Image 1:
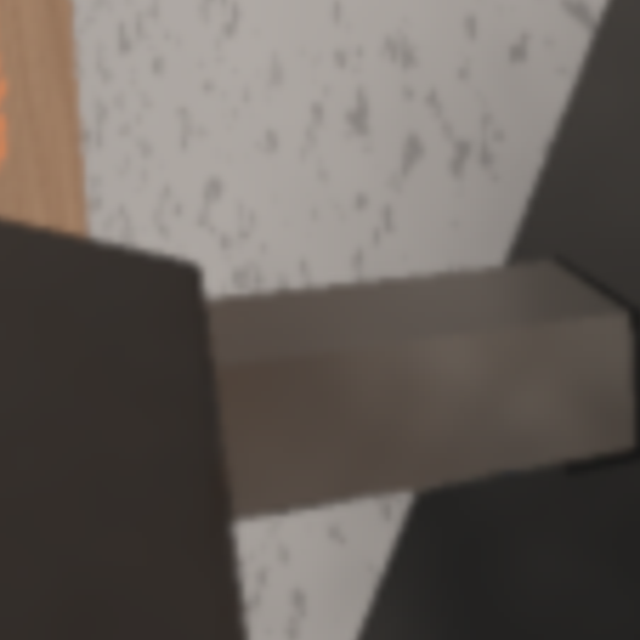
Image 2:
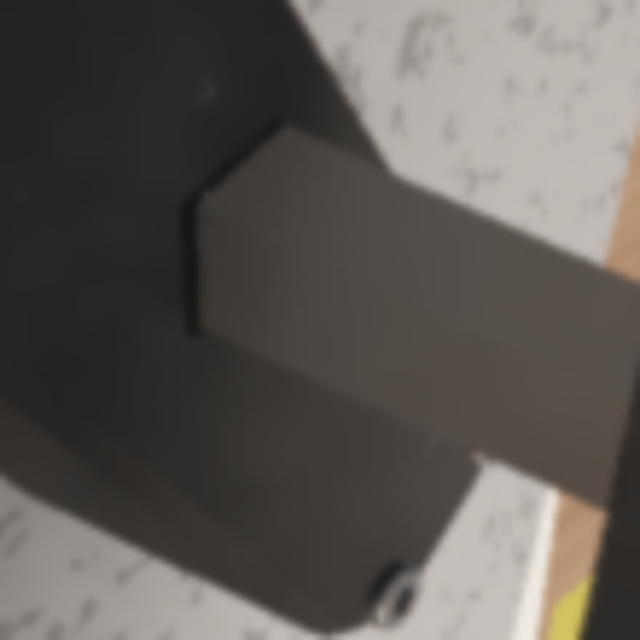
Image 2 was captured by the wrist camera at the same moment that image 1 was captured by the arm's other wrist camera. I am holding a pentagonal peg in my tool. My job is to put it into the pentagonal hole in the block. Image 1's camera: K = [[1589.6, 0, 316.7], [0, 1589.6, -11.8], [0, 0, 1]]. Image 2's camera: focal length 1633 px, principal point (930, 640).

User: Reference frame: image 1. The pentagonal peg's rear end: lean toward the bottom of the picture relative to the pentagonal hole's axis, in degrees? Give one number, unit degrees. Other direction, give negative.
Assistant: -0.4
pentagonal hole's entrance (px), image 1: (584, 369)
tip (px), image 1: (579, 366)
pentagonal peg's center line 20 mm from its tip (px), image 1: (263, 413)
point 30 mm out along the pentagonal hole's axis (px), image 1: (81, 449)
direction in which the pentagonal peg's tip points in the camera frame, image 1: [0.88, -0.01, 0.47]
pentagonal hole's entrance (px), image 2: (253, 236)
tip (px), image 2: (259, 234)
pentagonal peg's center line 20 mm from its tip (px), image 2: (582, 379)
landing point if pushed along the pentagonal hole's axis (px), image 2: (256, 232)
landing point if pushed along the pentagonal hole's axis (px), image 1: (581, 365)
